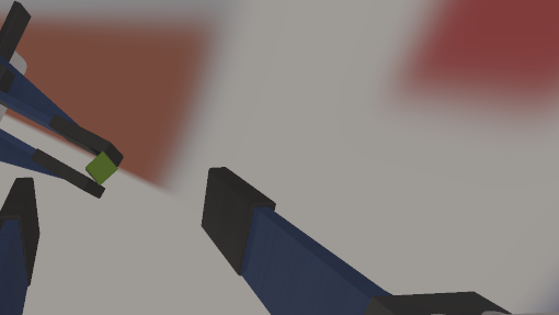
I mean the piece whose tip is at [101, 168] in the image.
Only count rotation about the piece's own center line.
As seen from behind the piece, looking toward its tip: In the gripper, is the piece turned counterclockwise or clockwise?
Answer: Counterclockwise
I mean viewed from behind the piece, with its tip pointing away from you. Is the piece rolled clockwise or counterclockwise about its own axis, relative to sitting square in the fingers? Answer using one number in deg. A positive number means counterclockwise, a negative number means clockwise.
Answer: 18
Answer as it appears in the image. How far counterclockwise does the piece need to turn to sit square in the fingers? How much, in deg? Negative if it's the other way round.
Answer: 18
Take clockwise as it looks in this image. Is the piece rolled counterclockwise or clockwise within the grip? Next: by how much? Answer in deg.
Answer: Clockwise, 18 degrees
